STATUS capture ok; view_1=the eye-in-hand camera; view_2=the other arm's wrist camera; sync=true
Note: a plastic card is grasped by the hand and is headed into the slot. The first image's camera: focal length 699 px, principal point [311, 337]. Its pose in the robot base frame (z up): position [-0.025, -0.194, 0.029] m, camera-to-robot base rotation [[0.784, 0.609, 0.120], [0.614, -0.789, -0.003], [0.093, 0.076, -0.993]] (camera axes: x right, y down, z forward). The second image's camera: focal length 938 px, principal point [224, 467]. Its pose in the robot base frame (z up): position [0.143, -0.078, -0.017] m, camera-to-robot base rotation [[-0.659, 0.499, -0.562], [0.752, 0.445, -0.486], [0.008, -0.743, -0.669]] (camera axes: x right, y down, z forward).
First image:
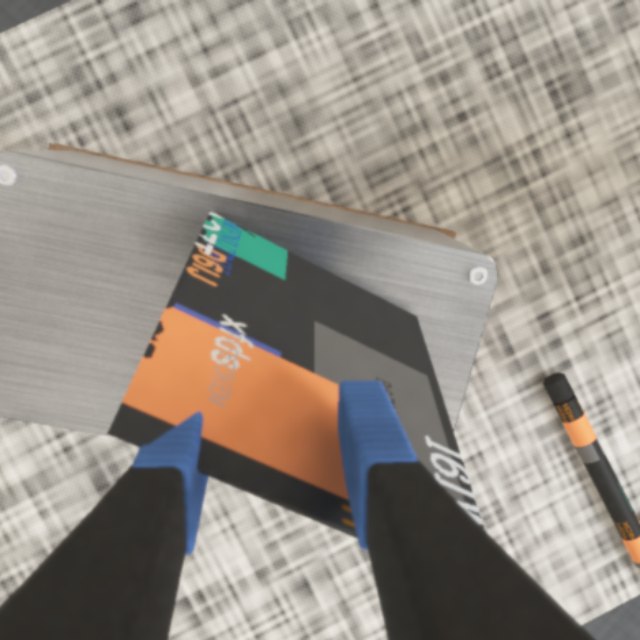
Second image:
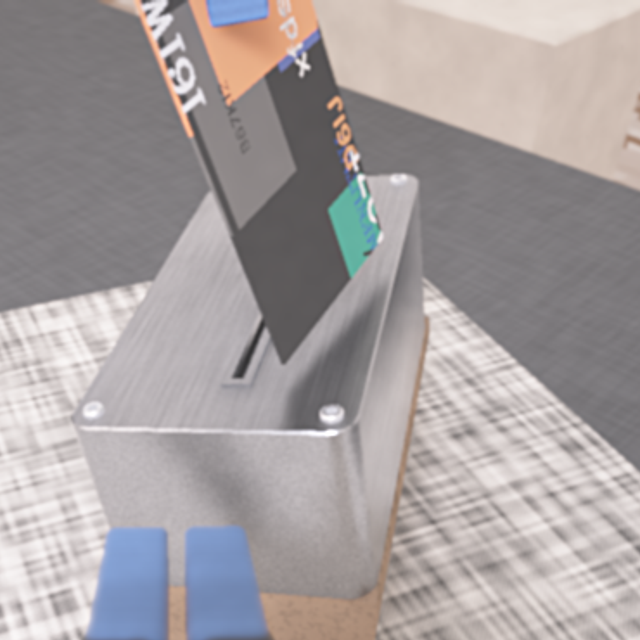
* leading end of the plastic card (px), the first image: [316, 266]
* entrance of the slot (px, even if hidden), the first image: [297, 334]
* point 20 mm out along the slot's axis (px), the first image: [300, 357]
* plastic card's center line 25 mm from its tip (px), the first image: [316, 311]
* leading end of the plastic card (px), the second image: [336, 297]
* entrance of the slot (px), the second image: [266, 311]
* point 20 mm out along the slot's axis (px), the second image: [253, 234]
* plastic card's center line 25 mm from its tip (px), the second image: [301, 197]
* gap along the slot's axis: 4 mm
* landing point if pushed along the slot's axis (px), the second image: [338, 310]
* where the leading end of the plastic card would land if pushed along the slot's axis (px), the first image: [315, 264]
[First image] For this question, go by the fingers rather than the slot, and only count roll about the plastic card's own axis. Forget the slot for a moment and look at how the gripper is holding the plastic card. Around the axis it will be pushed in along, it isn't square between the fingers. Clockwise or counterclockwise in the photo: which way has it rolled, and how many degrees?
clockwise, 27 degrees
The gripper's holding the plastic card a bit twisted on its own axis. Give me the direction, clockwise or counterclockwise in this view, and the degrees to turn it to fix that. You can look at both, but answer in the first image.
Counterclockwise, 27°
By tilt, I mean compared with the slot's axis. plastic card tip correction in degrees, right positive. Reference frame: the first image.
-3
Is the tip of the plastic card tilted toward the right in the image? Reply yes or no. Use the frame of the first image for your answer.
yes
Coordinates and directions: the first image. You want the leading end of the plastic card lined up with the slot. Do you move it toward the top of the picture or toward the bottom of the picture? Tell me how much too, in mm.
17 mm down
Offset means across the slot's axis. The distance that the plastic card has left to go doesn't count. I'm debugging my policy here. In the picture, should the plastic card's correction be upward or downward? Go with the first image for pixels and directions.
Downward
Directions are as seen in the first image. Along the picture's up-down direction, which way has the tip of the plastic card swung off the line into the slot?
Upward
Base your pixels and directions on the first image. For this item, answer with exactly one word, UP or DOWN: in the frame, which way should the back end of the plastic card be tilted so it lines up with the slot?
UP
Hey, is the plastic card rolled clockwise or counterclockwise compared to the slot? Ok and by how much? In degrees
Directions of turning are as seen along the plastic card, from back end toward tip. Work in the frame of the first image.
16° clockwise
